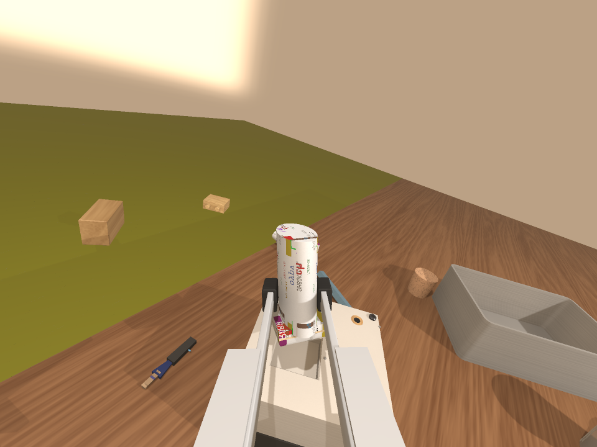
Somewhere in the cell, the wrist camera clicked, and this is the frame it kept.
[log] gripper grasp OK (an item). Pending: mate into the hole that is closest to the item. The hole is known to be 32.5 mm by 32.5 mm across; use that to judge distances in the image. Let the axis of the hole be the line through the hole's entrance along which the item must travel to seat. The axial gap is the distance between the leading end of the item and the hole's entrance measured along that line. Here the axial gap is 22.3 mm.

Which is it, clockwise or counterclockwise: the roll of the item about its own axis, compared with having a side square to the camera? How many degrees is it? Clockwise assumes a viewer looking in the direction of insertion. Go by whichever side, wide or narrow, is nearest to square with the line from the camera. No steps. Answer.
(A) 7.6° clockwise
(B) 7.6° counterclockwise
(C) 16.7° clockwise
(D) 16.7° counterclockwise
D
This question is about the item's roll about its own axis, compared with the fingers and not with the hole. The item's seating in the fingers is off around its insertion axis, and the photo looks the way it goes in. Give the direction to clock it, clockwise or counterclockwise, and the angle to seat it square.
clockwise, 16.7°
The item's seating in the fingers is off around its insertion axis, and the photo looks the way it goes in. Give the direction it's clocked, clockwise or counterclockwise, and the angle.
counterclockwise, 16.7°
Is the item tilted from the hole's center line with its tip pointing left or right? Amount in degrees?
Right, 16.4°
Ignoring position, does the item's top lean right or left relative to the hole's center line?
Left
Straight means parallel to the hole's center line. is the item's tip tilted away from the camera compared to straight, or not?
no
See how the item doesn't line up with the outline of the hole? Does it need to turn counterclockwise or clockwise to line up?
clockwise
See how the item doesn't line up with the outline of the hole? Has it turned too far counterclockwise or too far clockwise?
counterclockwise
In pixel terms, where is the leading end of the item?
[296, 326]
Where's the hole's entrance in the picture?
[297, 350]
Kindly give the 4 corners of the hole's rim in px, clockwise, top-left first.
[280, 326], [321, 338], [317, 378], [270, 364]
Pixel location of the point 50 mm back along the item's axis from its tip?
[296, 257]
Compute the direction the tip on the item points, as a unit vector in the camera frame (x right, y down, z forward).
[0.01, 0.97, 0.24]
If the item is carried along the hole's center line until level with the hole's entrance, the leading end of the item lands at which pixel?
[289, 348]
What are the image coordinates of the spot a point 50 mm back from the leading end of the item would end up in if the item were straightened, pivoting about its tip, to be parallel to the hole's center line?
[316, 268]
